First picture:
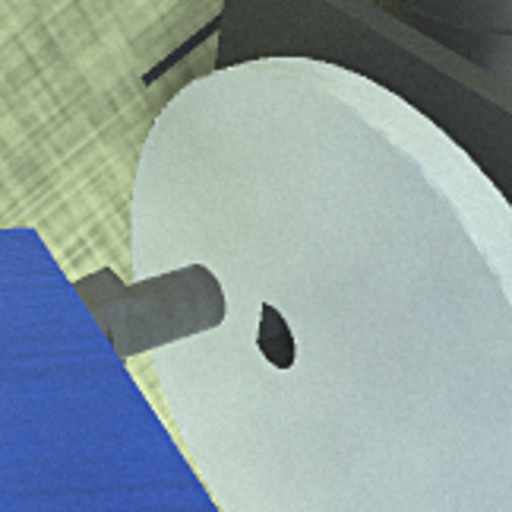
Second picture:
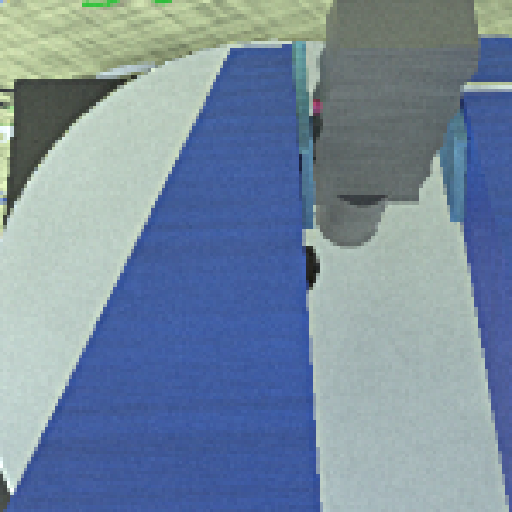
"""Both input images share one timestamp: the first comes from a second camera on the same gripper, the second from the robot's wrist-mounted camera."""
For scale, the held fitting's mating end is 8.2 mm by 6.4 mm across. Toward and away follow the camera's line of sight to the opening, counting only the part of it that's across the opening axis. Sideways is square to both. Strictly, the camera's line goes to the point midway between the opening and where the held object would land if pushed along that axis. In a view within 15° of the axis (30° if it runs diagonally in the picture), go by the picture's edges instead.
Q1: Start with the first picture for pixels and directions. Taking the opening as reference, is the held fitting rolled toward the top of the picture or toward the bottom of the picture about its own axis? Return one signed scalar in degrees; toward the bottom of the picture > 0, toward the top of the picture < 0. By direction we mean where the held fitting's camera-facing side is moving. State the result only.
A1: 0
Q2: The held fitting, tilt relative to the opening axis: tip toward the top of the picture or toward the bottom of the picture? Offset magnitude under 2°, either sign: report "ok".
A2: ok
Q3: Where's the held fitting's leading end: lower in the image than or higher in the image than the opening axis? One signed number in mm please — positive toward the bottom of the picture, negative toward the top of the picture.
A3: -7.4
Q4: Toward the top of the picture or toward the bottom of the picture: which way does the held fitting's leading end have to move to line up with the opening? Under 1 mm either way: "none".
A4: Down
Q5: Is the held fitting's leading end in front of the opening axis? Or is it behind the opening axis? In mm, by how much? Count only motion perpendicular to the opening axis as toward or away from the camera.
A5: In front, 3.9 mm
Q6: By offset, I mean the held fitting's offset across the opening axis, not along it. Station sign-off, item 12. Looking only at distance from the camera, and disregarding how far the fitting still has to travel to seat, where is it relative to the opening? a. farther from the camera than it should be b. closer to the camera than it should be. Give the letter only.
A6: b
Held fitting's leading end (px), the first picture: (205, 294)
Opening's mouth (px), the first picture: (272, 335)
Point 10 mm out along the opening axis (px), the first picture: (207, 359)
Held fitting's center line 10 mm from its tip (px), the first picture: (138, 316)
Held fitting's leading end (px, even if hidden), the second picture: (347, 216)
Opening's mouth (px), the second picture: (285, 265)
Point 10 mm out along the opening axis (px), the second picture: (287, 241)
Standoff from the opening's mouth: 8.9 mm
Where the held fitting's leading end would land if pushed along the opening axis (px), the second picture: (343, 239)
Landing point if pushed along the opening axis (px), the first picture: (264, 274)
